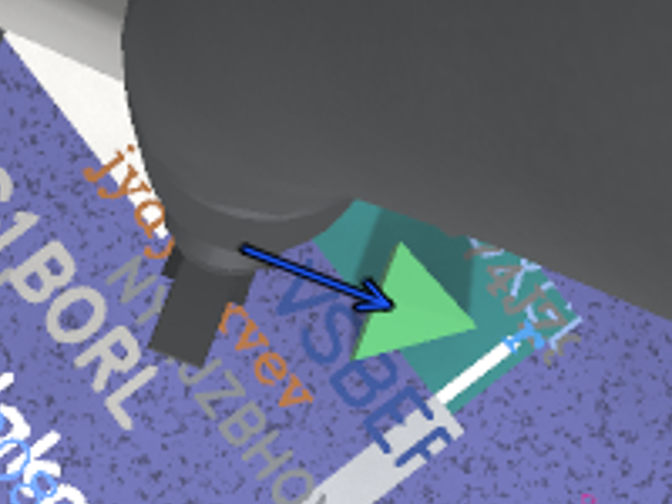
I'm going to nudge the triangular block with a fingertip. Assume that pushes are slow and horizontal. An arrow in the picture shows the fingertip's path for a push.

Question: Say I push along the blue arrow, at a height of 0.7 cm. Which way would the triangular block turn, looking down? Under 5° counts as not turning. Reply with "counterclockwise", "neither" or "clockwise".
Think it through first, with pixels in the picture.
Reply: The push goes from (244, 249) to (387, 304).
In the picture, it goes mostly right.
The center of mass is at (406, 311).
The push's line passes through the center of mass.
Pushing right, through the center of mass, slides it with almost no turn.
Answer: neither
